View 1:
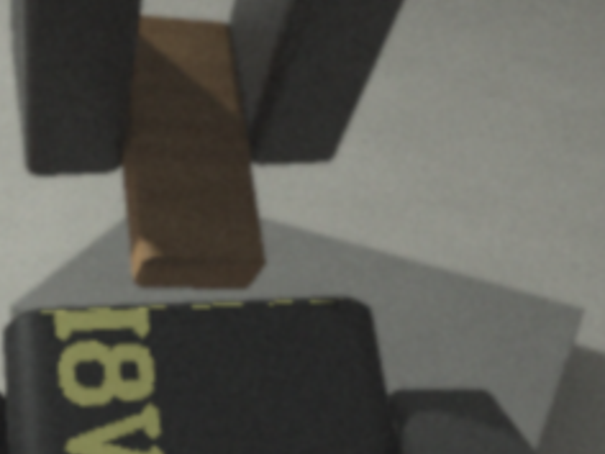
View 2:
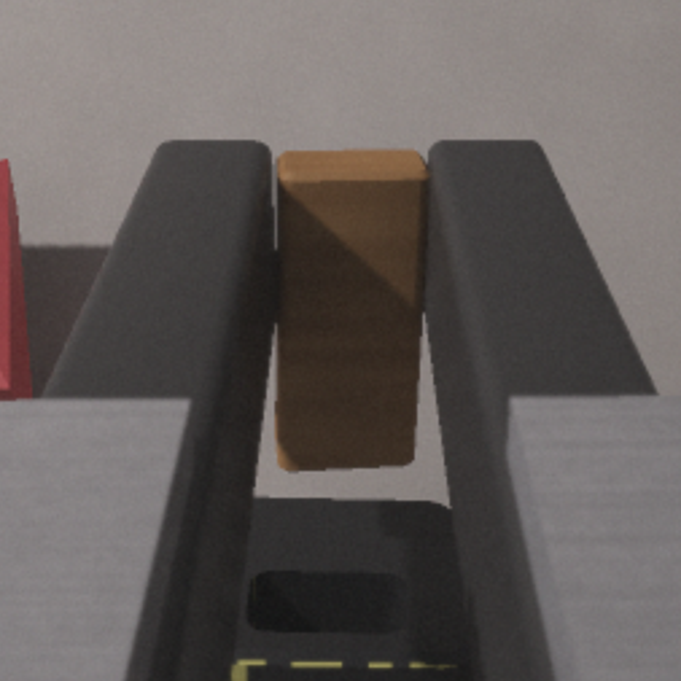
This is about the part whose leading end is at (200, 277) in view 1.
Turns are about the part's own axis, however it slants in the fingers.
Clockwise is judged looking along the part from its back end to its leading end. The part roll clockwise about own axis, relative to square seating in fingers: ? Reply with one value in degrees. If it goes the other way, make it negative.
-7
